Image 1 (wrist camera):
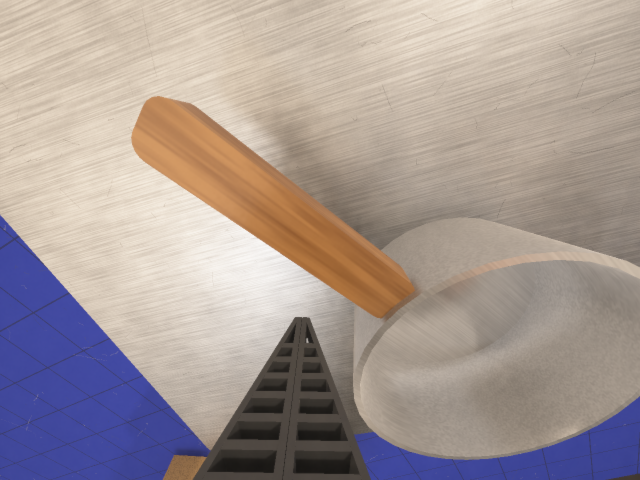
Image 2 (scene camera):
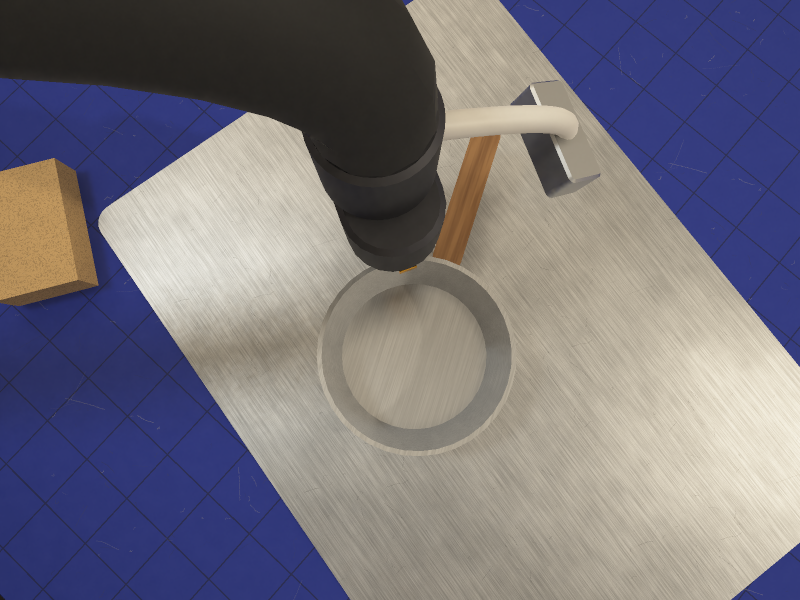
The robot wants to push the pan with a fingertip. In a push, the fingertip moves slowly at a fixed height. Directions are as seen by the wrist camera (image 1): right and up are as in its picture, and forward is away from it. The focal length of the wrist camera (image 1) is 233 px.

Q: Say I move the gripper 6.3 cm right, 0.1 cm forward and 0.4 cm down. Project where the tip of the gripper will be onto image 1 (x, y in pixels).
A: (410, 330)

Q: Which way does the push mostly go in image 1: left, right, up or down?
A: right

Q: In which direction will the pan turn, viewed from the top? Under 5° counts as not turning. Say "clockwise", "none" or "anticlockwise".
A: none
